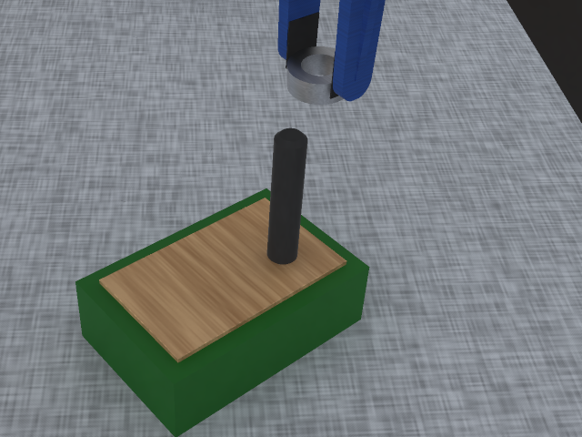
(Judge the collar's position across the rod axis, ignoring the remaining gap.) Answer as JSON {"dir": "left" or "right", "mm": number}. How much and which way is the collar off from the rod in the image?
{"dir": "right", "mm": 8.5}
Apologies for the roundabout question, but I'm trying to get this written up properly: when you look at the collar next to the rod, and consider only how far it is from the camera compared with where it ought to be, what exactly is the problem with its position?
It's too far from the camera
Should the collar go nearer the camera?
Yes
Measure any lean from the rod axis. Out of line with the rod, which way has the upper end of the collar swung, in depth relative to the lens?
Toward the lens
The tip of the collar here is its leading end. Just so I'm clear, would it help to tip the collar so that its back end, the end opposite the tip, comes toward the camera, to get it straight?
No
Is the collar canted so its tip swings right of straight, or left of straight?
Right
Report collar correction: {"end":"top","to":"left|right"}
{"end":"top","to":"right"}
